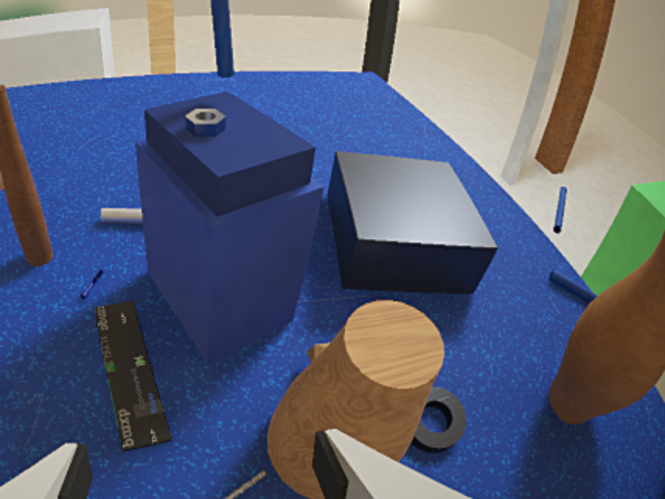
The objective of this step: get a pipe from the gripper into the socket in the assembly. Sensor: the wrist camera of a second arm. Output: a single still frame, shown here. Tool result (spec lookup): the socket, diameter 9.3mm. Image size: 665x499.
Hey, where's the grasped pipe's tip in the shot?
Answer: (225, 74)
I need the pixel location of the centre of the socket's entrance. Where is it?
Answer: (205, 116)
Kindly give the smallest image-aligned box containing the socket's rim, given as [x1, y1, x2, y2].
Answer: [195, 111, 216, 120]
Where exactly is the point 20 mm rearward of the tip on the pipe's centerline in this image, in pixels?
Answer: (222, 37)
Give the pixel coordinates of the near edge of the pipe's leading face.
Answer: (226, 77)
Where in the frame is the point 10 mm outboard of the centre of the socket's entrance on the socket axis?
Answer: (205, 95)
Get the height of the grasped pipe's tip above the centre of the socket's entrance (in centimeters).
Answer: 0.66
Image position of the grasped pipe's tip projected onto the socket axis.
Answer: (205, 102)
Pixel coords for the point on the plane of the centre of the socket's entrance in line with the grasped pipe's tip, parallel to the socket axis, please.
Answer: (225, 86)
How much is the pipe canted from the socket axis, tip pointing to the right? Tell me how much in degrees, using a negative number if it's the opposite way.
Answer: 5
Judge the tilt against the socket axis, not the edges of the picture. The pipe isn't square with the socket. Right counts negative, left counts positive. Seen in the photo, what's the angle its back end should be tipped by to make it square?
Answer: -5°
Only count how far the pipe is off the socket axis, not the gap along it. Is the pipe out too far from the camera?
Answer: Yes
